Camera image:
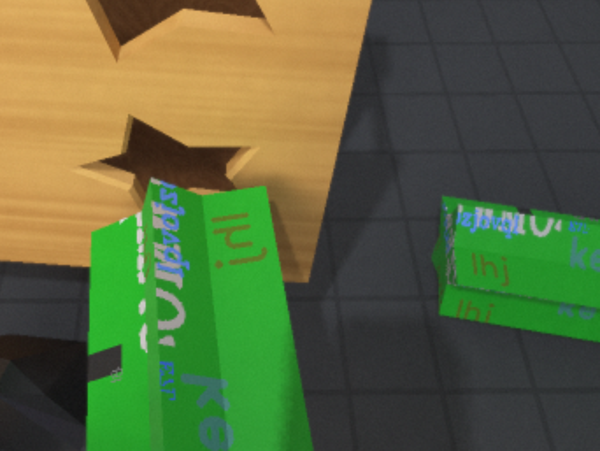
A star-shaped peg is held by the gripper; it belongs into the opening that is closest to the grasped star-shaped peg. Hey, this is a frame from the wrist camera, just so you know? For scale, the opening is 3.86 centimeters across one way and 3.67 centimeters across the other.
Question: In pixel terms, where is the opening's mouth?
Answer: [171, 176]

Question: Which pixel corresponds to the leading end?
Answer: [186, 222]

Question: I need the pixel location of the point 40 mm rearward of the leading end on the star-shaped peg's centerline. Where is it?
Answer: [205, 444]

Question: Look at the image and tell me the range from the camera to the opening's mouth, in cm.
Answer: 14.3 cm

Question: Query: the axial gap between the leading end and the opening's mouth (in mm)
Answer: 7 mm

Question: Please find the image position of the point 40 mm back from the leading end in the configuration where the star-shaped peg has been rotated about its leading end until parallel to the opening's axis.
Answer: [160, 445]

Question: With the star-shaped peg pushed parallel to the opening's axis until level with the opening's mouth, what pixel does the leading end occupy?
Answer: [190, 190]

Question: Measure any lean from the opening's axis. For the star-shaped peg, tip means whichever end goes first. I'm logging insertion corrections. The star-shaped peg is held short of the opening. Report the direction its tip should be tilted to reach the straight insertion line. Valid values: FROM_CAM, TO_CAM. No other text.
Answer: TO_CAM

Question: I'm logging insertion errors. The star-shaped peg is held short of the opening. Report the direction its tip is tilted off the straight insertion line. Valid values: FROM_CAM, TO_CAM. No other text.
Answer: FROM_CAM

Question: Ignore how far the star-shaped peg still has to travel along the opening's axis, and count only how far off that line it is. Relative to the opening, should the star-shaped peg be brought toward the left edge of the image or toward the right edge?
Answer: It should be brought toward the left edge.

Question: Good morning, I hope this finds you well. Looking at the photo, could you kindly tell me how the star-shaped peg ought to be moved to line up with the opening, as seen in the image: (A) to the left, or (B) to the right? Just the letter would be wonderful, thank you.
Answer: A

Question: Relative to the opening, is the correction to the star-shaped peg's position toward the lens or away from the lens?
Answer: Toward the lens

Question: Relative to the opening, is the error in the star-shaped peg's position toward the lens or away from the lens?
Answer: Away from the lens
